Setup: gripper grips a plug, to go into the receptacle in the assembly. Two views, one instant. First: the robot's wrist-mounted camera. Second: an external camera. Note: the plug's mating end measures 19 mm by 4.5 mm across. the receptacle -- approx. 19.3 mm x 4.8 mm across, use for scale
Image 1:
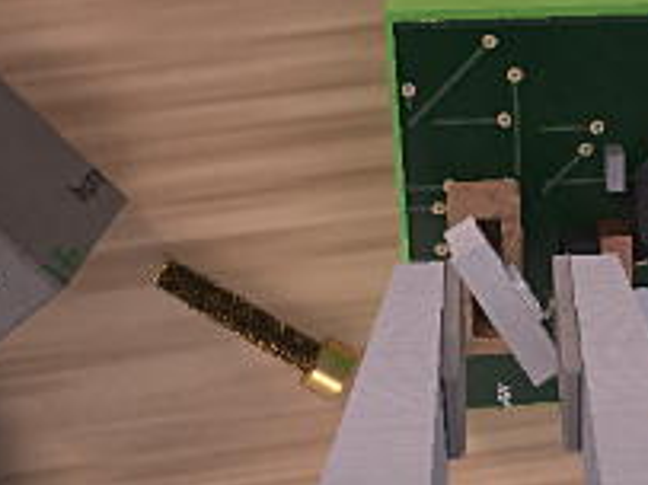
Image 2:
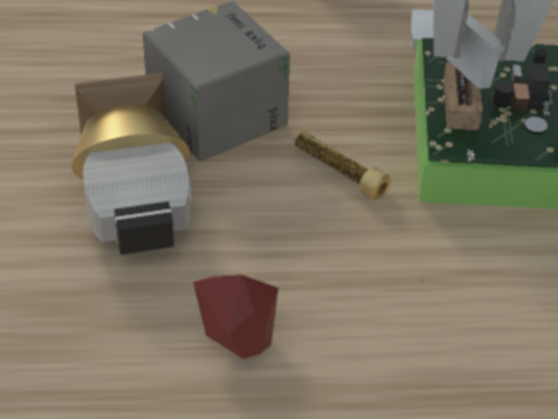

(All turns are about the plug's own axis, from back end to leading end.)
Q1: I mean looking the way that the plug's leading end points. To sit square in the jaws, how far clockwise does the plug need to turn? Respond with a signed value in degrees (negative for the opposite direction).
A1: 30
